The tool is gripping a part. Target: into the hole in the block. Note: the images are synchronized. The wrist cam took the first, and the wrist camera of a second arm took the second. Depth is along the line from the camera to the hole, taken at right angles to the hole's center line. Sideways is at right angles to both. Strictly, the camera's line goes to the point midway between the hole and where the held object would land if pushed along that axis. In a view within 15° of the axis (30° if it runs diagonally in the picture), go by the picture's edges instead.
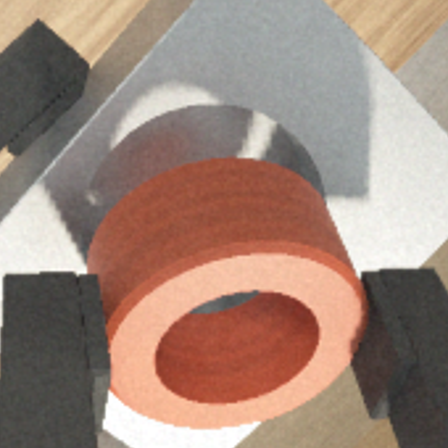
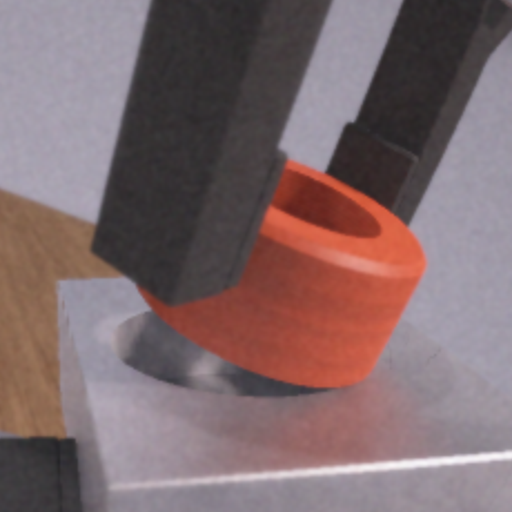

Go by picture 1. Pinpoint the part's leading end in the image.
(212, 260)
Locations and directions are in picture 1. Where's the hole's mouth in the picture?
(206, 227)
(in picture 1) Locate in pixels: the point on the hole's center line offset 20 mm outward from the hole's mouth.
(241, 294)
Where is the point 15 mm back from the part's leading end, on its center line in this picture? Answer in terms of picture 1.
(237, 348)
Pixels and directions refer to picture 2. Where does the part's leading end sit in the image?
(257, 305)
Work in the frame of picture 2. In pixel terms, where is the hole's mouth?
(240, 342)
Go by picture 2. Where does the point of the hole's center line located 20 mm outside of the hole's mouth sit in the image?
(249, 186)
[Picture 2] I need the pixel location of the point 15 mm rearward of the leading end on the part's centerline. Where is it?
(302, 198)
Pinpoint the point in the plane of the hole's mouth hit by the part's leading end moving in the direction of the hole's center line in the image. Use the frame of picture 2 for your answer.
(254, 346)
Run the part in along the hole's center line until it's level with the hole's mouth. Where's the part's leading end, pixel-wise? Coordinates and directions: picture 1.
(204, 243)
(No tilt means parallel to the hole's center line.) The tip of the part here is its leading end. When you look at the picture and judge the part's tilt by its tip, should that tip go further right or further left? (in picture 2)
The tip should go further right.
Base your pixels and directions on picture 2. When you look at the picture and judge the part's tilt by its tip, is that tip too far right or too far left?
The tip is too far left.
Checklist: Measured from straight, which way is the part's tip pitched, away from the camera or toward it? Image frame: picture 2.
The tip is pitched 8° away from the camera.
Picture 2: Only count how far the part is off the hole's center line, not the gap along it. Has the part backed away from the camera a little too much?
No
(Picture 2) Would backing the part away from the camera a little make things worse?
No
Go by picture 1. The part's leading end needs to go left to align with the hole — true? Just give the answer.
no
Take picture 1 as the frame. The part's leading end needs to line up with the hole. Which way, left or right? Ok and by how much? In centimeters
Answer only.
right, 0.13 cm
